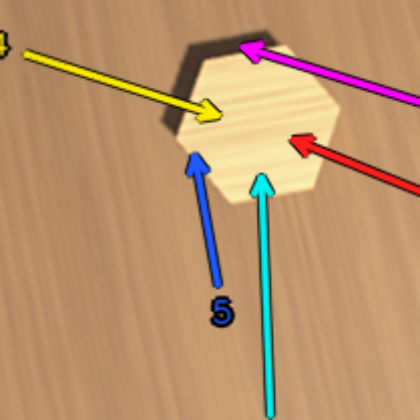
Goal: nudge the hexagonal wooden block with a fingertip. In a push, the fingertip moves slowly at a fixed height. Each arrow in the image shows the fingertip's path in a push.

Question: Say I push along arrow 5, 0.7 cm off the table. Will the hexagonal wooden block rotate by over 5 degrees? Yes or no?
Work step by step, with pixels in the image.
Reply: The push goes from [217, 284] to [194, 156].
In the image, it goes mostly up.
The center of mass is at [259, 126].
The push's line passes left of the center of mass.
Pushing up, left of the center of mass, turns it clockwise.
Answer: Yes
